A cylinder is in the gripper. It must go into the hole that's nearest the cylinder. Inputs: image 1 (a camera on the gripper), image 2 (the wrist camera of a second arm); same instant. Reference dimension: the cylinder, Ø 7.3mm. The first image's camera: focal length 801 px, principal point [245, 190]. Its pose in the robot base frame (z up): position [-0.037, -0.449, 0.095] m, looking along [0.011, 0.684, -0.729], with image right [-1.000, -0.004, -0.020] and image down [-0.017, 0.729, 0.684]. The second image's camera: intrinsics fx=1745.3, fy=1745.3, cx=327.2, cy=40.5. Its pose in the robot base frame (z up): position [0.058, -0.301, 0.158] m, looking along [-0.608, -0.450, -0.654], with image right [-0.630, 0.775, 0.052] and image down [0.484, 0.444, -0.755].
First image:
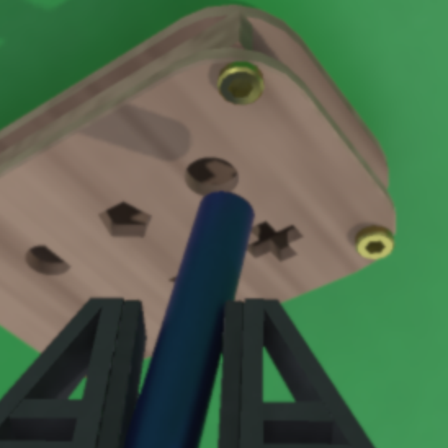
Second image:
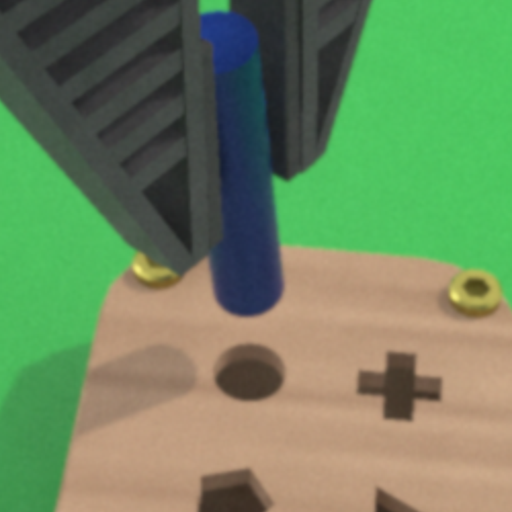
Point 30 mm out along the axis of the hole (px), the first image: [198, 357]
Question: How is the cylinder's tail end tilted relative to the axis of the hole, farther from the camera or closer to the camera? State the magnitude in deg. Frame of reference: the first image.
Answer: 0.9 degrees farther
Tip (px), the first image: [226, 211]
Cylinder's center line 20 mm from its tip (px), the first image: [191, 337]
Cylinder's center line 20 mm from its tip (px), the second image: [232, 166]
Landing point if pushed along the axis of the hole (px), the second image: [246, 345]
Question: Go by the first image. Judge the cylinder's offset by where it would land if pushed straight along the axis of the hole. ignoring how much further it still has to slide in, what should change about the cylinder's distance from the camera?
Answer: make it farther
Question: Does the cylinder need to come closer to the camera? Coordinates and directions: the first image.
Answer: No.
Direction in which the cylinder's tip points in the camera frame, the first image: [0.17, -0.68, 0.72]
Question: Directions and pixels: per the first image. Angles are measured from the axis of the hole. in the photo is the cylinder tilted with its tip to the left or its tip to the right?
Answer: right
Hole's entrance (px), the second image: [249, 372]
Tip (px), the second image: [248, 287]
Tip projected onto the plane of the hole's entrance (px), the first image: [229, 164]
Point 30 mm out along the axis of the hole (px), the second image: [256, 167]
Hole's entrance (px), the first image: [211, 177]
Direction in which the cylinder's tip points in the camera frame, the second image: [0.04, 0.67, 0.74]
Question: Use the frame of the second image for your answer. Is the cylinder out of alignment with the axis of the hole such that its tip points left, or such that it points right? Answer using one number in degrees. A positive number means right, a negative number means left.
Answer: +5.5
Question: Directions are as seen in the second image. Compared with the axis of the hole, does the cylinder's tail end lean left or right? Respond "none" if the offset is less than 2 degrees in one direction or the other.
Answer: Left
